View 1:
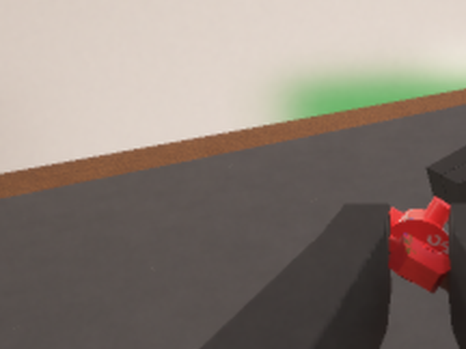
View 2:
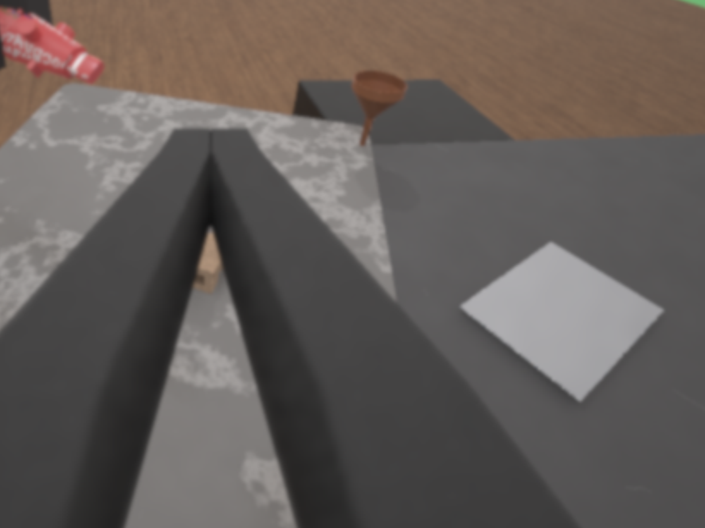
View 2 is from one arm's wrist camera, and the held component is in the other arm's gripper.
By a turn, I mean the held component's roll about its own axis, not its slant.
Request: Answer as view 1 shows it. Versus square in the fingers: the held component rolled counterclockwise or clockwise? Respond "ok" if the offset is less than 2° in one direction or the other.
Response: clockwise
